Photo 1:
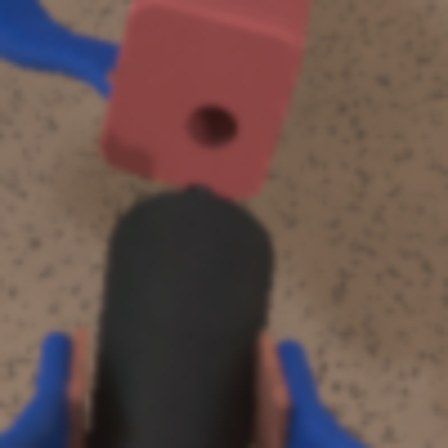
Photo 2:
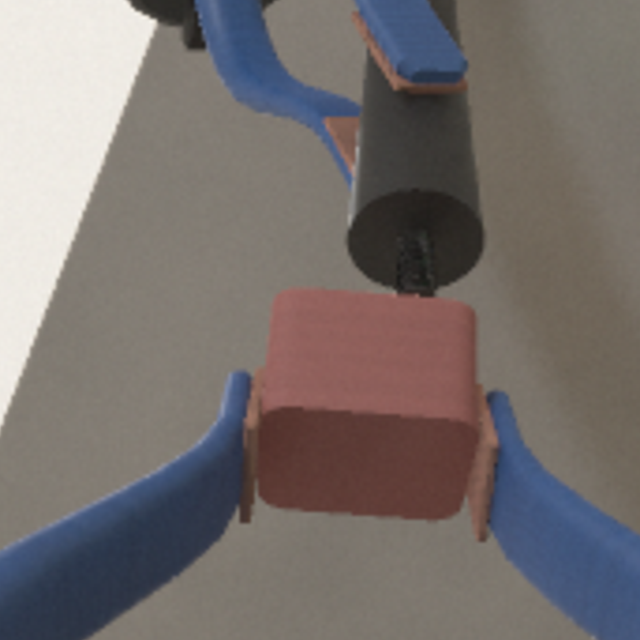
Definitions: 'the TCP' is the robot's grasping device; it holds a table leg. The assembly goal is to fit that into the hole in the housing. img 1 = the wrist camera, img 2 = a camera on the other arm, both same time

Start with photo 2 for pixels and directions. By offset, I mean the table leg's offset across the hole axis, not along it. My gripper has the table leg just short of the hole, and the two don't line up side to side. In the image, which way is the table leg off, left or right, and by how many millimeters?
Right, 4 mm
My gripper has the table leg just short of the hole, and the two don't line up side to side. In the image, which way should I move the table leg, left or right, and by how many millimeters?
Left, 4 mm
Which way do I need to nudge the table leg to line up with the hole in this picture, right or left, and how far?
Left, 4 mm
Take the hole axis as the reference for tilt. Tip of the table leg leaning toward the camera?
Yes
